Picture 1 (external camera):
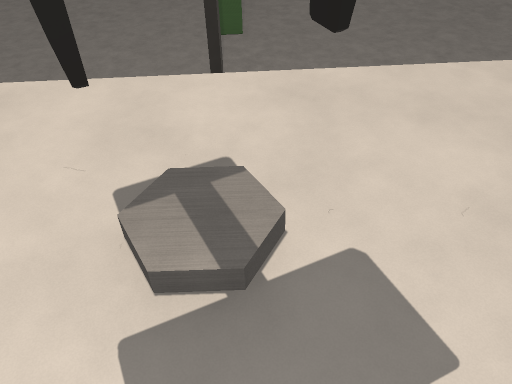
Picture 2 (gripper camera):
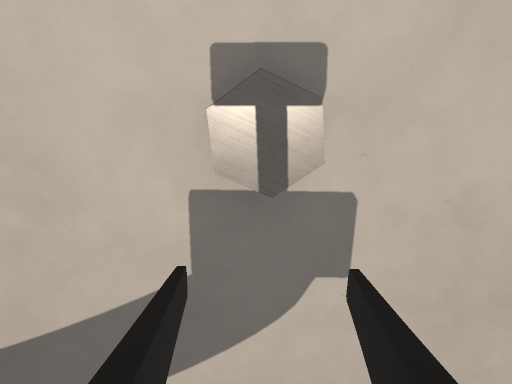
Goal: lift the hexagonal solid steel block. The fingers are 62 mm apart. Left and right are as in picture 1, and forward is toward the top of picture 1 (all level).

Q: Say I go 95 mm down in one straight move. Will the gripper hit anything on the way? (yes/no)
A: no
